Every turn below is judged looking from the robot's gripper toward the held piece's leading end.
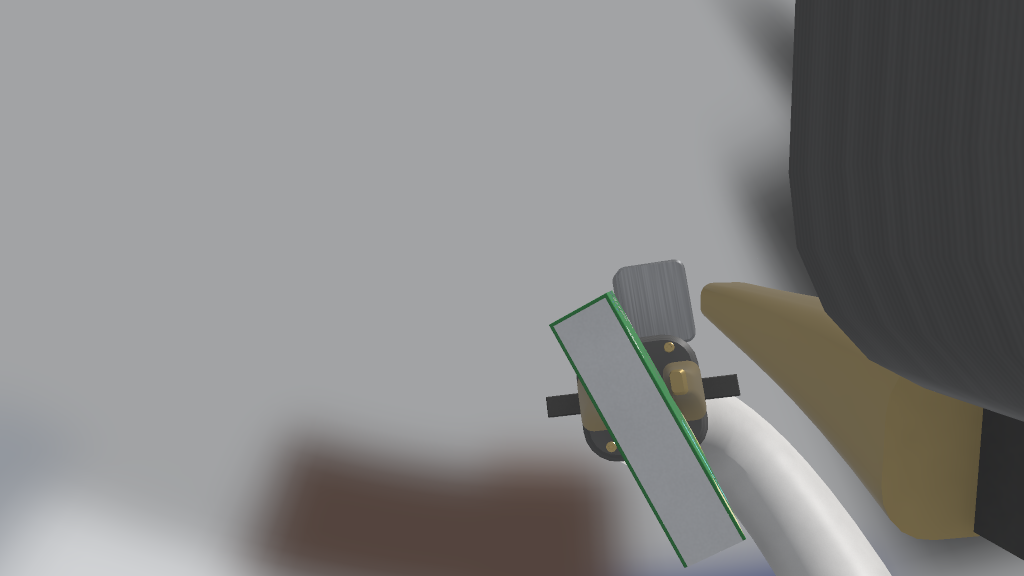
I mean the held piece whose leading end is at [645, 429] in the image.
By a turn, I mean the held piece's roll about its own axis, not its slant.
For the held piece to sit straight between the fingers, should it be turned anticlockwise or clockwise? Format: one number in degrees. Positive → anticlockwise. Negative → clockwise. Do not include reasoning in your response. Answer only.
21
